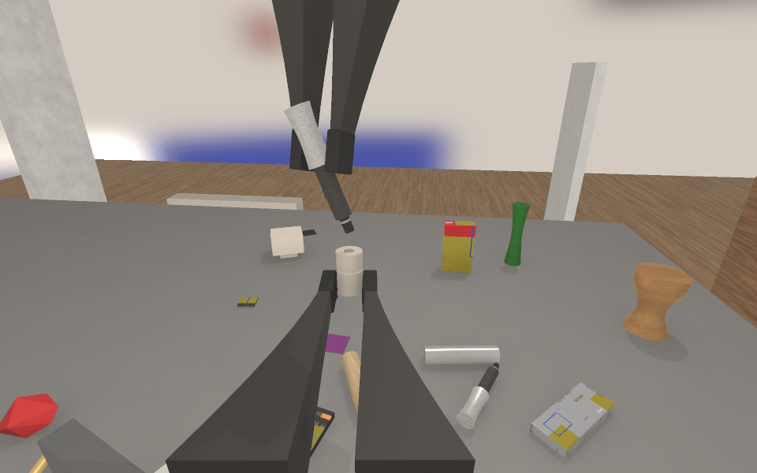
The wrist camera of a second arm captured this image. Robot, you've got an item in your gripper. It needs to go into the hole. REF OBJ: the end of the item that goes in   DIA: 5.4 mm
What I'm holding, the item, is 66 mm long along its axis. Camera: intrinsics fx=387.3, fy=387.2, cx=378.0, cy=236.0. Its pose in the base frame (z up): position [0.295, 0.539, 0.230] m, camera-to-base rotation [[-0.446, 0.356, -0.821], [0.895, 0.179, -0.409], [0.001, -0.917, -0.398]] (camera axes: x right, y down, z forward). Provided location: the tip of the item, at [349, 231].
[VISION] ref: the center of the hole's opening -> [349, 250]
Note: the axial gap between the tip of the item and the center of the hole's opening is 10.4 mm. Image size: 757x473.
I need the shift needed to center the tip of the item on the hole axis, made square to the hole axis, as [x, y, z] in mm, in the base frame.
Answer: [1.3, -0.1, 0.1]

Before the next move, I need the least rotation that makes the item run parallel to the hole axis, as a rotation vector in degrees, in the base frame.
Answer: [-19, -8, -1]

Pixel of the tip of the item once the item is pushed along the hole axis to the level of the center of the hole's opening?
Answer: [350, 250]

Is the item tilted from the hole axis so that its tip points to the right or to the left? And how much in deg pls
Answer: 20 deg right

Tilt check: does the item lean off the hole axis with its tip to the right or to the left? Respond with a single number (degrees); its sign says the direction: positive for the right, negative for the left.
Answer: 20

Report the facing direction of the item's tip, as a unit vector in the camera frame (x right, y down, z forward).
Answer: [0.36, 0.89, 0.30]

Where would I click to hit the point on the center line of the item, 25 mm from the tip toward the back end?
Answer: [330, 186]

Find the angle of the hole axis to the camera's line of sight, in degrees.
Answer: 68

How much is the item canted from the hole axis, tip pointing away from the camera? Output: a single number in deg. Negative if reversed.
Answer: -3

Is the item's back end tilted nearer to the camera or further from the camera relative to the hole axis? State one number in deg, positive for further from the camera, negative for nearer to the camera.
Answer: 3
